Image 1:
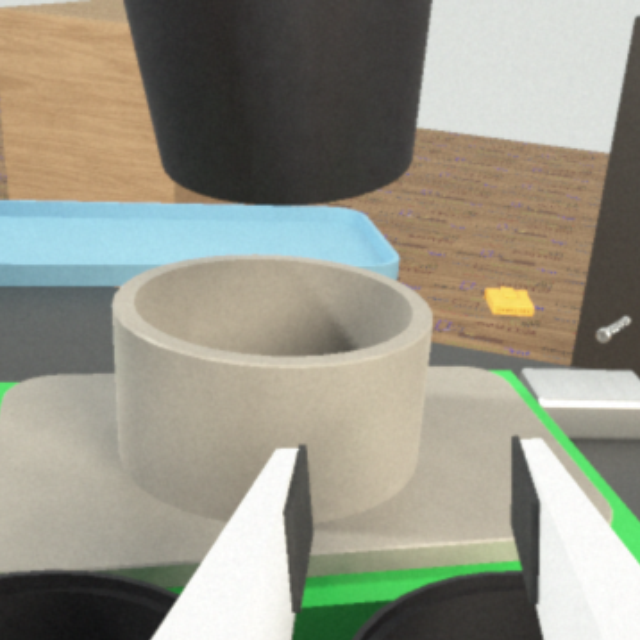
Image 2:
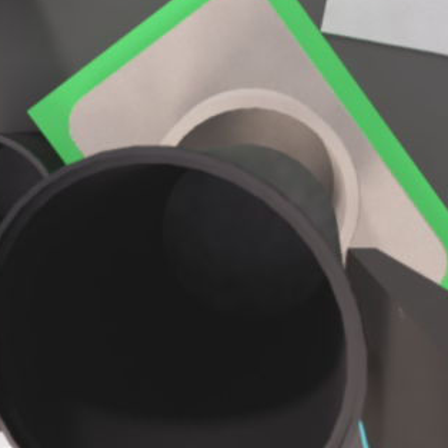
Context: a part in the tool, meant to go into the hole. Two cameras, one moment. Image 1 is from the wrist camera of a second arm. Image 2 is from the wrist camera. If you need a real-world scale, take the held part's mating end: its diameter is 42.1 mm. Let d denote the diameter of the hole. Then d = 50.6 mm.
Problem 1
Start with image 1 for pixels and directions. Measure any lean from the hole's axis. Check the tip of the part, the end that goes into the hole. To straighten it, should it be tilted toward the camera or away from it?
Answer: Toward the camera
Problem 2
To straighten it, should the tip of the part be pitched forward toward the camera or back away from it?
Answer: The tip should be pitched forward toward the camera.
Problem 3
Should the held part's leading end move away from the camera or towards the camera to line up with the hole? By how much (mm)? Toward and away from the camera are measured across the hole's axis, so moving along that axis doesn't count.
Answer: Away, 2 mm
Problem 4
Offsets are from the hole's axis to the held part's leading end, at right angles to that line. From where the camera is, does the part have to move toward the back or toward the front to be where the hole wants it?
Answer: back
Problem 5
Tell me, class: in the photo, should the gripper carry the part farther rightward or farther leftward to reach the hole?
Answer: It should carry it farther leftward.
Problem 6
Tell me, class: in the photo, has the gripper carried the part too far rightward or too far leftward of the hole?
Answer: It has carried it too far rightward.
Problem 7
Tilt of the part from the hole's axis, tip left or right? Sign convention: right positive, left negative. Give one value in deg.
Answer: 5
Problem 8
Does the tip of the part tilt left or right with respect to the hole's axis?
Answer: Right
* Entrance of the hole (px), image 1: x=276, y=301
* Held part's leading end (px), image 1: x=288, y=154
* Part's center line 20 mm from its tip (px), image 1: x=281, y=30
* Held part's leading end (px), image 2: x=246, y=234
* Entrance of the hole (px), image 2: x=251, y=201
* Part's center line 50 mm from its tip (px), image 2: x=190, y=305
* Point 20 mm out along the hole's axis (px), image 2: x=252, y=218
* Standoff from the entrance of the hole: 27 mm
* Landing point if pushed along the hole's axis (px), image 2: x=246, y=209
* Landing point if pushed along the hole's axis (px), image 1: x=282, y=306
